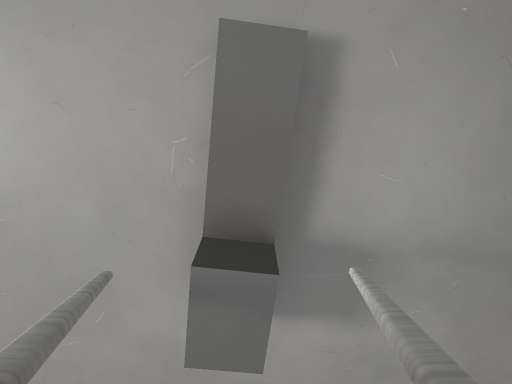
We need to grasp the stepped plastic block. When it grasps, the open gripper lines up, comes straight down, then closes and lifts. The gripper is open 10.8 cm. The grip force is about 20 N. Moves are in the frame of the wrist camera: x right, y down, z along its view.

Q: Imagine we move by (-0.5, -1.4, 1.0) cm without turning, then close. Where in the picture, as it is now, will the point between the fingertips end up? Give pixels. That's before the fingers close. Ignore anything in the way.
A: (223, 239)

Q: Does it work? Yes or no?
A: No
